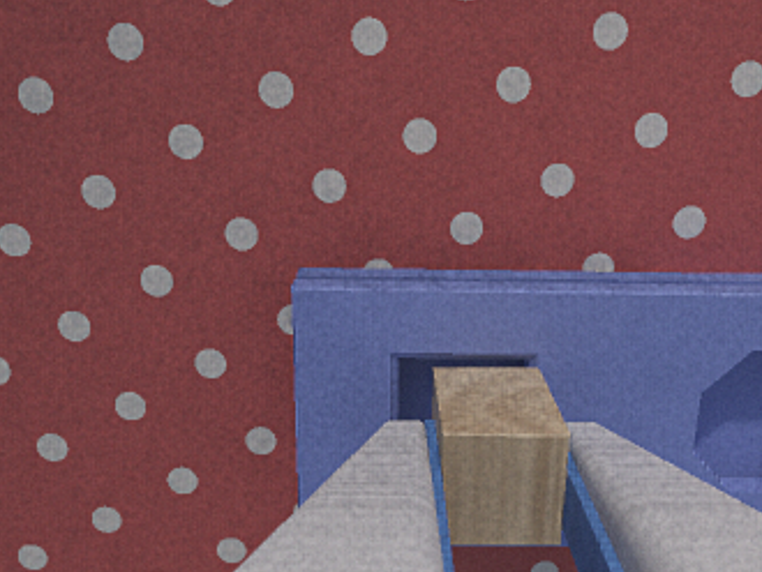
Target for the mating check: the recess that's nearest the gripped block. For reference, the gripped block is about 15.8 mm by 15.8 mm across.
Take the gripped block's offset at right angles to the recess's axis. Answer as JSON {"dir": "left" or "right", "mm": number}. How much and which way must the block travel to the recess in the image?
{"dir": "left", "mm": 3.4}
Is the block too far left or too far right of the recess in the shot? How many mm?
Right, 3.4 mm
